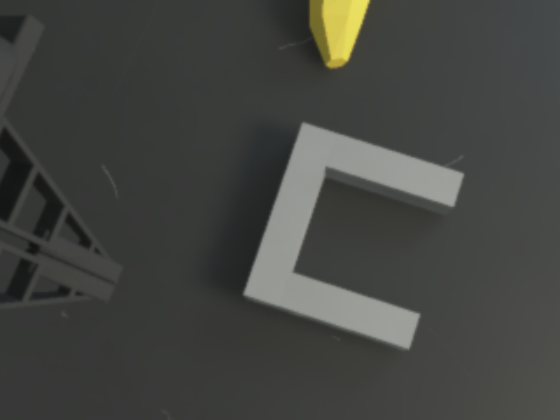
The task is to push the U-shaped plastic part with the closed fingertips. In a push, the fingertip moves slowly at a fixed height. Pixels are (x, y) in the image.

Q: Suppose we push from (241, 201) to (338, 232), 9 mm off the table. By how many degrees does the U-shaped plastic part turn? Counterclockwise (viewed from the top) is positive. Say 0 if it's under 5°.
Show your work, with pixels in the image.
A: In the image, it goes mostly right.
The center of mass is at (337, 232).
The push's line passes through the center of mass.
Pushing right, through the center of mass, slides it with almost no turn.
Answer: 0
